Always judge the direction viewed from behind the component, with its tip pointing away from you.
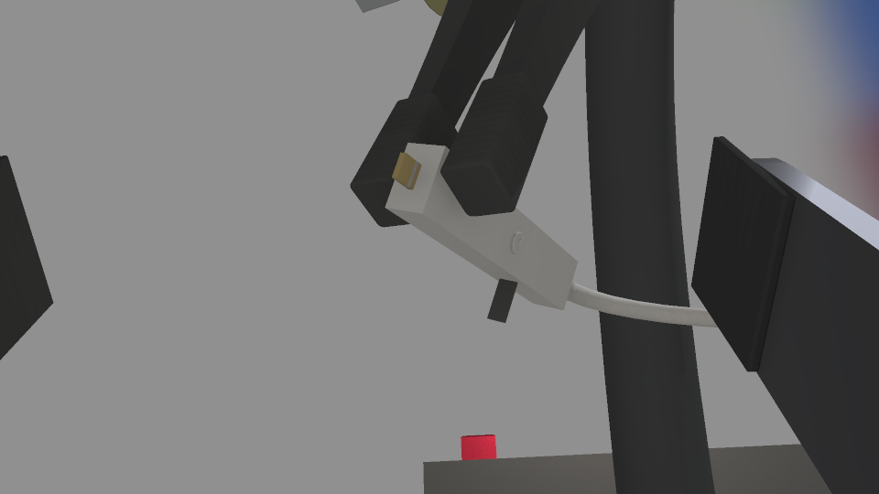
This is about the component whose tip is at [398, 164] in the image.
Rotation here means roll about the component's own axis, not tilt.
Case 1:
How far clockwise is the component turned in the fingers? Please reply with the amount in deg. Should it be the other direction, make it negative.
-13
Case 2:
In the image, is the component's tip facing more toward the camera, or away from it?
toward
